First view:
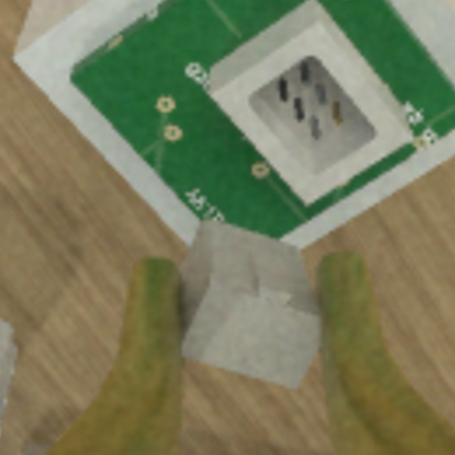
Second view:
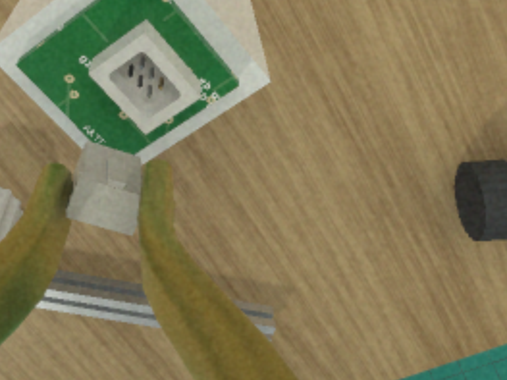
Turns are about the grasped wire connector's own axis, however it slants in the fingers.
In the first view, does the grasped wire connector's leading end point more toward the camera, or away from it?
Away
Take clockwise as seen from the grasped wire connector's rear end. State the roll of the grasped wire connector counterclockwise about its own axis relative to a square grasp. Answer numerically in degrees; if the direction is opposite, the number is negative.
-25
